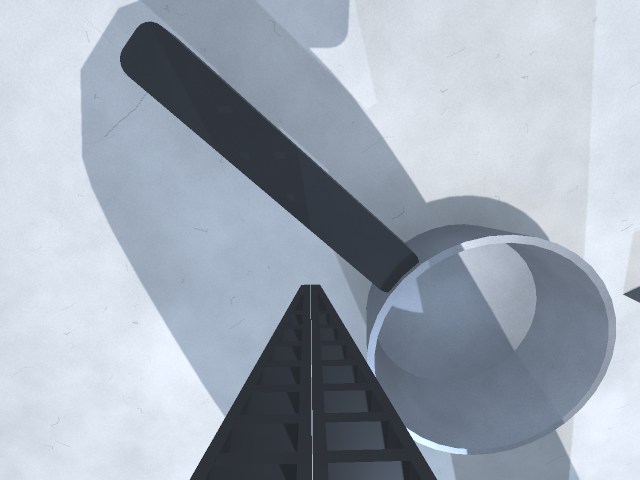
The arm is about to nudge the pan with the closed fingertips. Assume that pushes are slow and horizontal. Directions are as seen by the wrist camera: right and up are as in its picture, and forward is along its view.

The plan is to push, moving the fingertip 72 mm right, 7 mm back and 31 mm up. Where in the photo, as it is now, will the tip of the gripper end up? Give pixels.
(476, 223)

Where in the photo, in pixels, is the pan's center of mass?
(449, 309)

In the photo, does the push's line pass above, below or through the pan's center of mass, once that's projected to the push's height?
Above it

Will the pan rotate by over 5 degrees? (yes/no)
yes
